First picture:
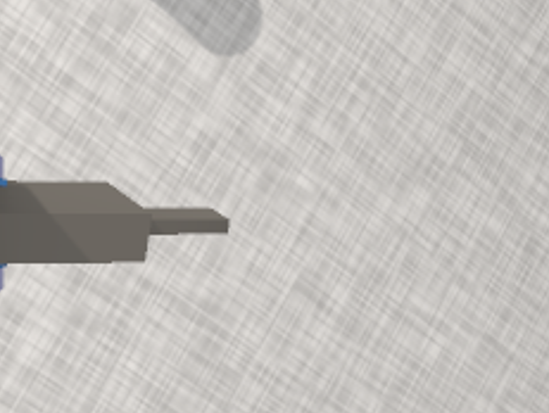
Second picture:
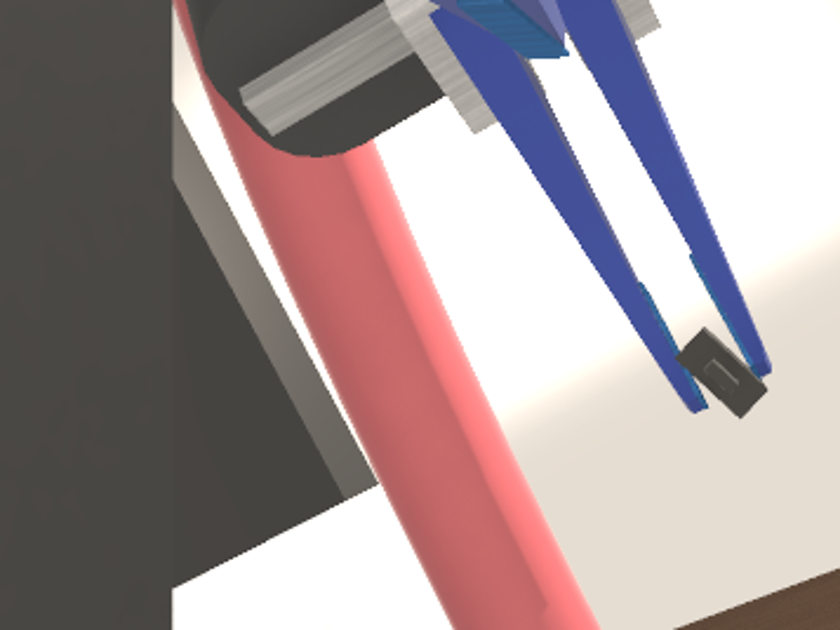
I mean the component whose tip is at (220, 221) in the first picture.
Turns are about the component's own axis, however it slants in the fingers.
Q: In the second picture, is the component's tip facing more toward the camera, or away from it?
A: toward

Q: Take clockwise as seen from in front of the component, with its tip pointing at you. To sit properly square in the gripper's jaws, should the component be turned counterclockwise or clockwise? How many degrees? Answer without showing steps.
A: clockwise, 18°

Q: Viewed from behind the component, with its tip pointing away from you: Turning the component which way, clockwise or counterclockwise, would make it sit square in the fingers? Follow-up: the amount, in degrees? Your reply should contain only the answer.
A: counterclockwise, 18°

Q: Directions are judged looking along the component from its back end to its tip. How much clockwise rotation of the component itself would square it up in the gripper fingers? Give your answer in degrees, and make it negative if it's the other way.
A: -18

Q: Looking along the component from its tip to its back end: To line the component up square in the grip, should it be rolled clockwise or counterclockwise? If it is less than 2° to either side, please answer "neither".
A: clockwise
